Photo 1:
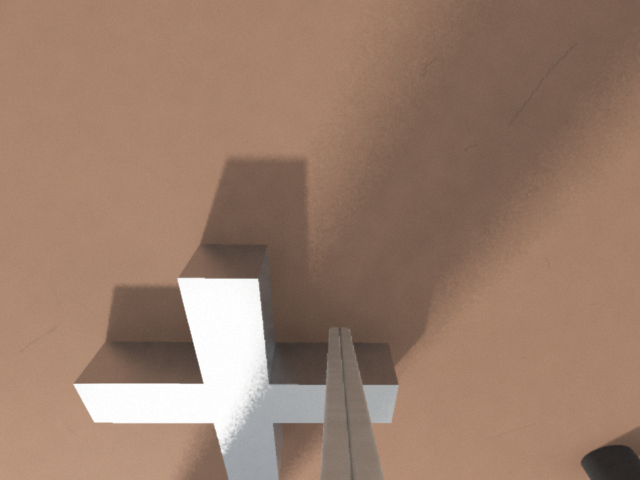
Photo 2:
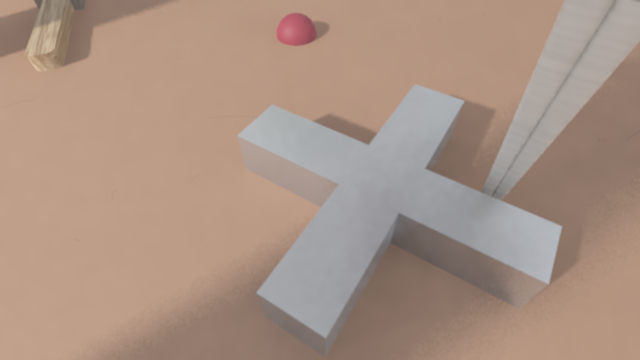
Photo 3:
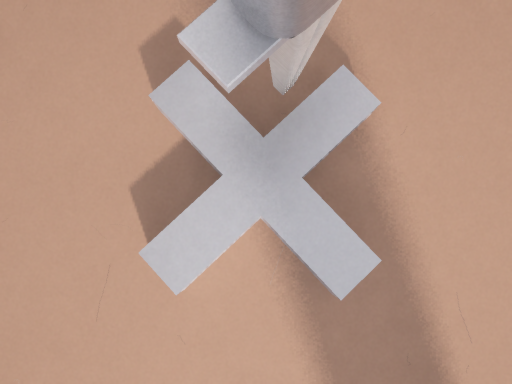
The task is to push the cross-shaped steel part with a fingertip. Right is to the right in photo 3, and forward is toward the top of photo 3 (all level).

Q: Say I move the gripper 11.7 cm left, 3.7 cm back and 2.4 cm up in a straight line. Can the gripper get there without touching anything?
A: No
